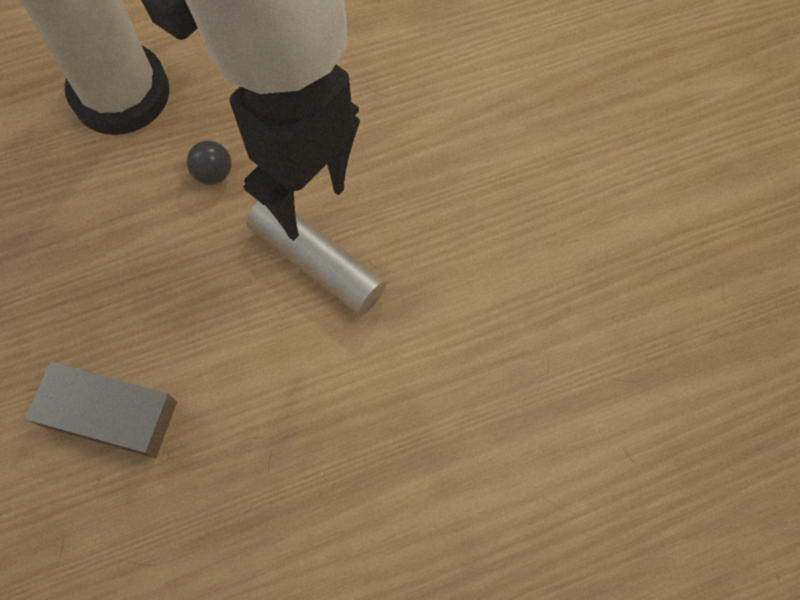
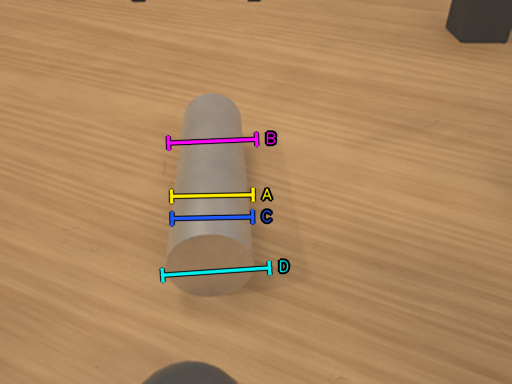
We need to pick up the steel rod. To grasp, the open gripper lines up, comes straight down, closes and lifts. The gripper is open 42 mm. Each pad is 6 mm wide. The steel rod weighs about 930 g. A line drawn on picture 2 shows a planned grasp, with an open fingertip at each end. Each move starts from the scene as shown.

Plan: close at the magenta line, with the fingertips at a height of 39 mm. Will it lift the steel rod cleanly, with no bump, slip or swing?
No.

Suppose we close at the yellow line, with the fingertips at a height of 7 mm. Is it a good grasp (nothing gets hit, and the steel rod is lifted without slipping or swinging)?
Yes.
